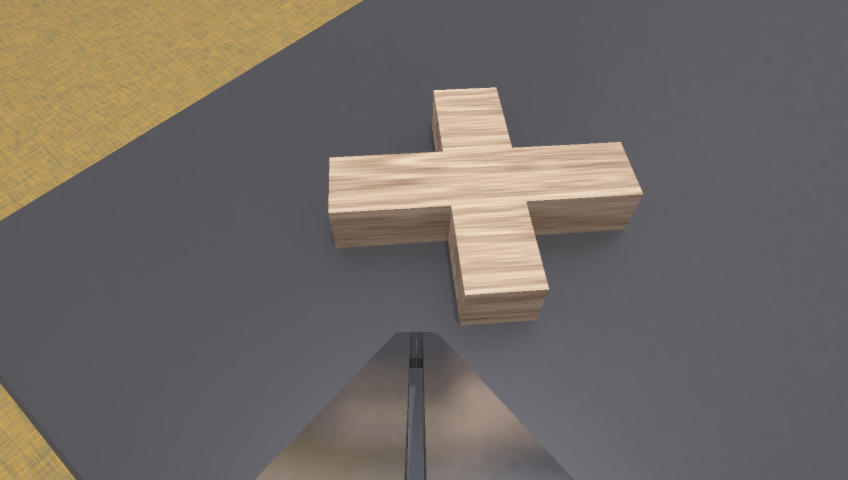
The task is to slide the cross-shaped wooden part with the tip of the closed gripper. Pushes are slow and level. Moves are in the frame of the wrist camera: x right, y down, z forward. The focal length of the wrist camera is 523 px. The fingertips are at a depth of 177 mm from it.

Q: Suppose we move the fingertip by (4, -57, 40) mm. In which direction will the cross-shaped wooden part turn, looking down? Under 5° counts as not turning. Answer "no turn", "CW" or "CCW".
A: CW

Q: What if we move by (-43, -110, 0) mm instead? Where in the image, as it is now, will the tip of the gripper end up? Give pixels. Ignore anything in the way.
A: (290, 13)
